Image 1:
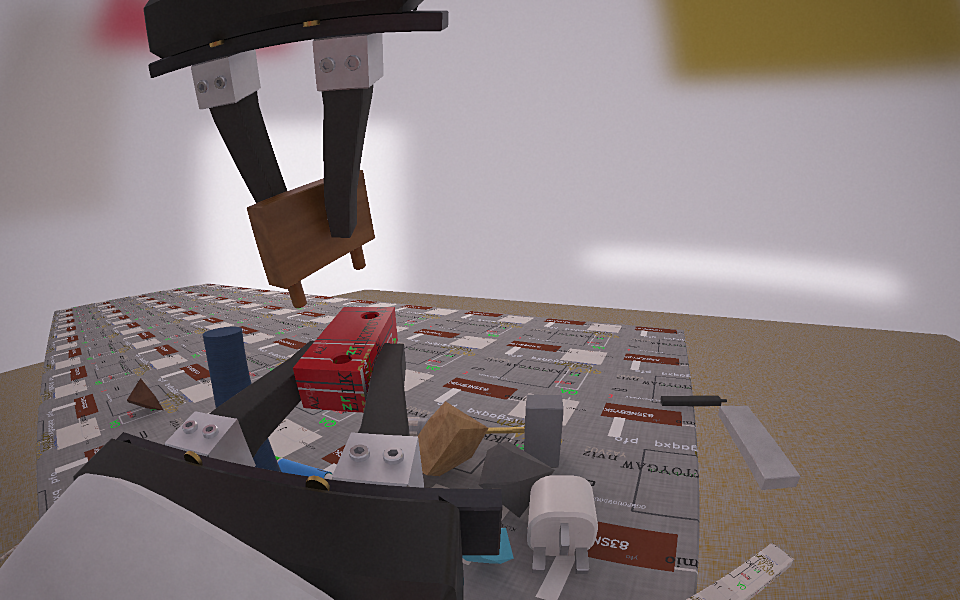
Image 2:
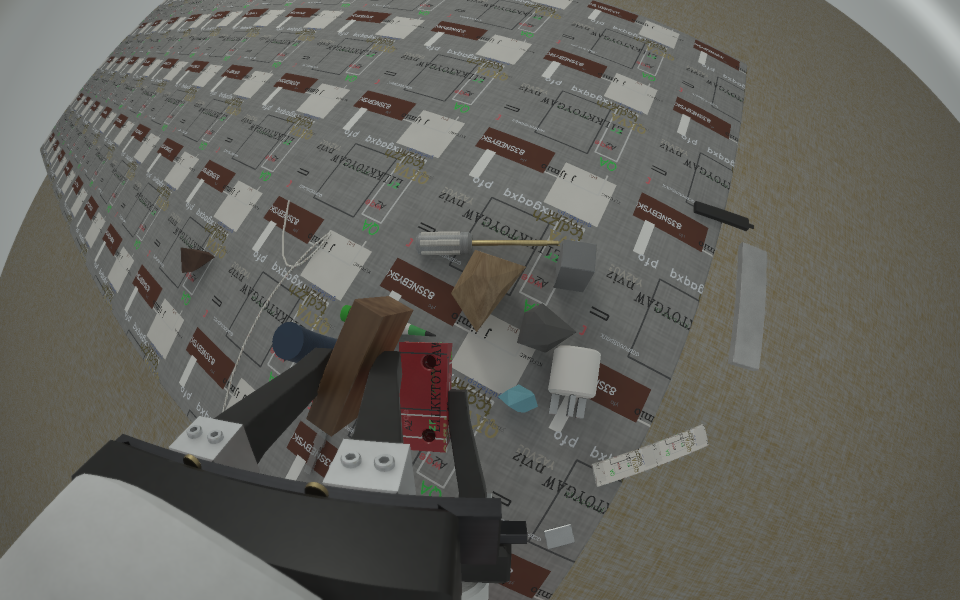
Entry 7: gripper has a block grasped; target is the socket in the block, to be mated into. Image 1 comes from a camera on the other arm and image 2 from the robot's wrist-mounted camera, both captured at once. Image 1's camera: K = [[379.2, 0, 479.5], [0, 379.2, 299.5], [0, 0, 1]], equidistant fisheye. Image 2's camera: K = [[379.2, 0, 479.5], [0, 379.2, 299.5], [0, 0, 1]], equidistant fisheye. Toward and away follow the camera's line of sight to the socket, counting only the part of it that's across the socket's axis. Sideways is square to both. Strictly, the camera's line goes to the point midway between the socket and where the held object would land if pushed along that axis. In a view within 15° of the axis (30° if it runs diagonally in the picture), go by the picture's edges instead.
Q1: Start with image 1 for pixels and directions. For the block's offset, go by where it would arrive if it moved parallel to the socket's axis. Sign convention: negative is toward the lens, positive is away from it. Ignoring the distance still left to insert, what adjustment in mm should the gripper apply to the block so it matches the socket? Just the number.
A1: -28.1
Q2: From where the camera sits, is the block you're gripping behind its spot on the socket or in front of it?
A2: Behind
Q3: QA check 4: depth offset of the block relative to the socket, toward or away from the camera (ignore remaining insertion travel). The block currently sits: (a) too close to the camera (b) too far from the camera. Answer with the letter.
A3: b
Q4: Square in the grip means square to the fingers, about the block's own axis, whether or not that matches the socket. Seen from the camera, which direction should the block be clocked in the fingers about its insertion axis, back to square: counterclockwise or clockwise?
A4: counterclockwise
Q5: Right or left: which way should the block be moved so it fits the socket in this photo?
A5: right
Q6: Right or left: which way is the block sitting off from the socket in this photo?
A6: left
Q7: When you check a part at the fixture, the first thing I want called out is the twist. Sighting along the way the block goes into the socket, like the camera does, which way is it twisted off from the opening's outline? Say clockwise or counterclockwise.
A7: clockwise
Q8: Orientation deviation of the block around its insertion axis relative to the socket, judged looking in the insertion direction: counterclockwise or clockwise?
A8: clockwise
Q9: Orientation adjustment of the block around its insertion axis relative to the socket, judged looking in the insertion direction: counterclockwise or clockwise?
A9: counterclockwise
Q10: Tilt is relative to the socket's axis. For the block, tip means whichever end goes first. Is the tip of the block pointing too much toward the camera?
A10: No
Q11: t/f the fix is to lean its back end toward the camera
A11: false
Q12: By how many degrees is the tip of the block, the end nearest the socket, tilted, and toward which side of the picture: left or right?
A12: 7° to the right
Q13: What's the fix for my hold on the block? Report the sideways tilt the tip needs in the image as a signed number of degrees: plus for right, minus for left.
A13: -7°
